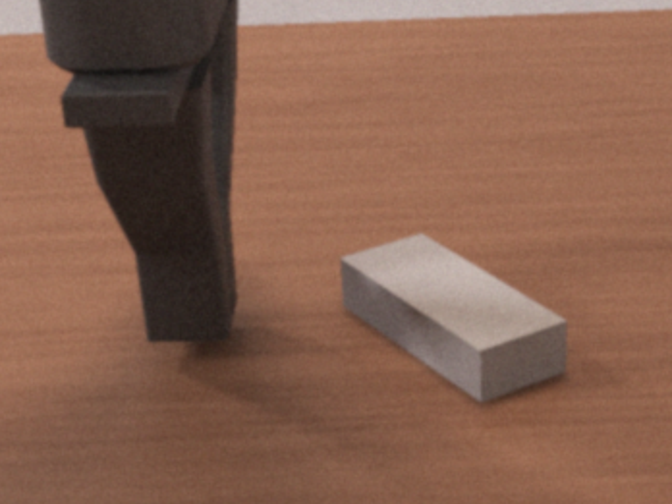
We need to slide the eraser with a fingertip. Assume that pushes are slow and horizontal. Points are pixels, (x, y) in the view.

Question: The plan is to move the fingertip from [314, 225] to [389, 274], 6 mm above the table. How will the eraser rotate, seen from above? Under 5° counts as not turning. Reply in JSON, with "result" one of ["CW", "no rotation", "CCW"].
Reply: {"result": "no rotation"}
